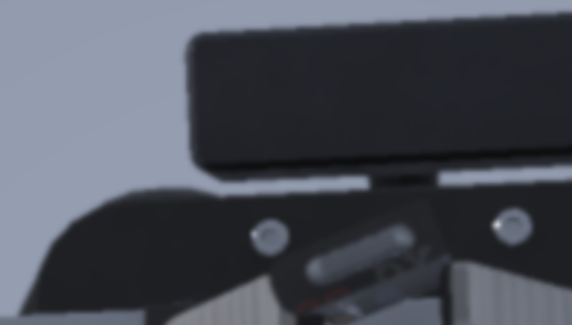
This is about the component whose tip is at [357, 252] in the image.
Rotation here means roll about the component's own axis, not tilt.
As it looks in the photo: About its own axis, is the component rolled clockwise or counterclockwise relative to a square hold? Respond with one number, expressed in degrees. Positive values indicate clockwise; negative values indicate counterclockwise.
-20
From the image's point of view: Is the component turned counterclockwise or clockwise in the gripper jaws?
counterclockwise
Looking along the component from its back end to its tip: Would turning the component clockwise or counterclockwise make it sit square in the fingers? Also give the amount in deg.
counterclockwise, 20 deg
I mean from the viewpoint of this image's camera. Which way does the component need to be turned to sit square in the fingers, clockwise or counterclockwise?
clockwise
